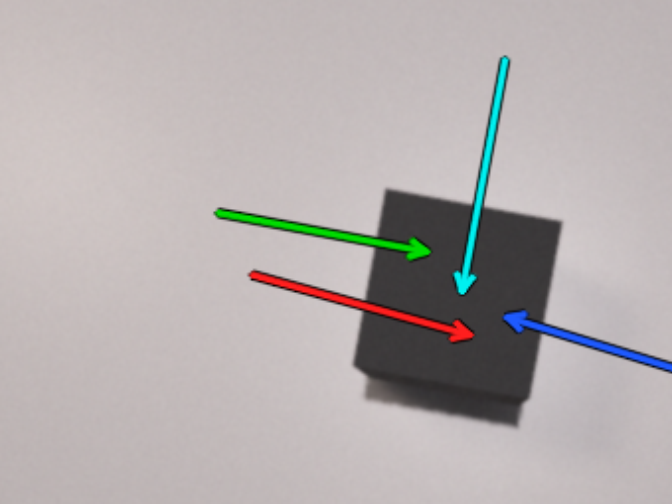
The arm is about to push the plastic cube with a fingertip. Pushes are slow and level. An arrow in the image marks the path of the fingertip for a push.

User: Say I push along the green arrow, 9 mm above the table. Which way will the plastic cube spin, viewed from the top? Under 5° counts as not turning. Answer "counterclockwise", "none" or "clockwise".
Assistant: clockwise

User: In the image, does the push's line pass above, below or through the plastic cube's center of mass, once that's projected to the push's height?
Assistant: Above it

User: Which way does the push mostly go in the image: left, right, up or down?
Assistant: right

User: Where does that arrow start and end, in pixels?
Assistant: From (218, 213) to (426, 251)
